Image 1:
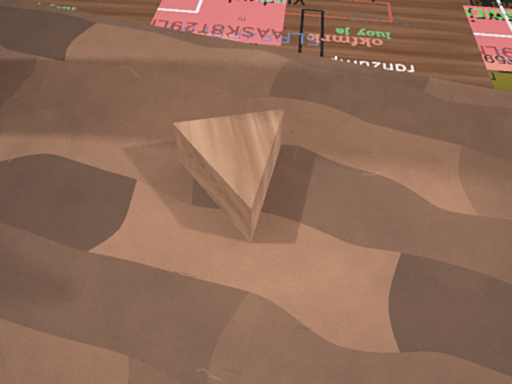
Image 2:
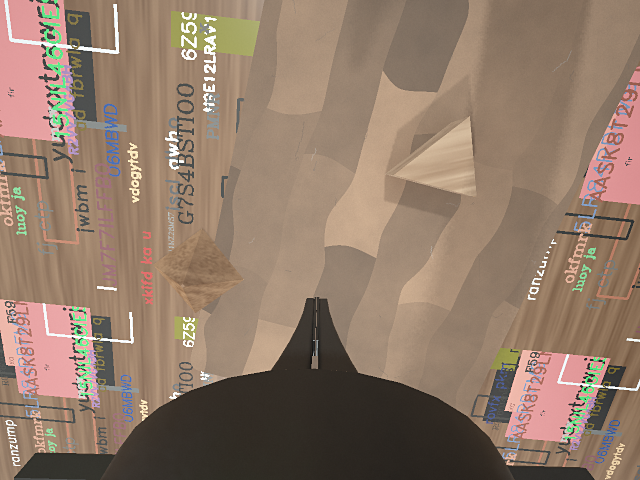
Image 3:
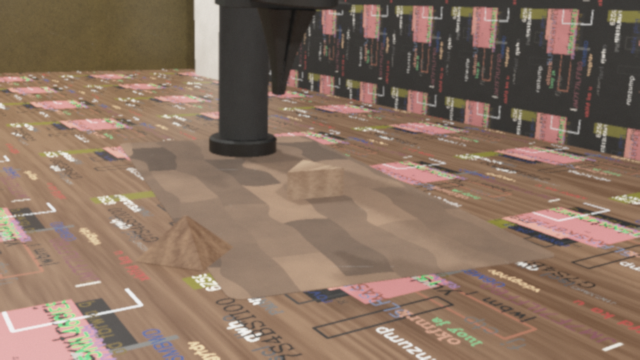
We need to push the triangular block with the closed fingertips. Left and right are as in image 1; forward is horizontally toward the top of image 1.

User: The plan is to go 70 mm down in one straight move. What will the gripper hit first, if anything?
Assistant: Nothing
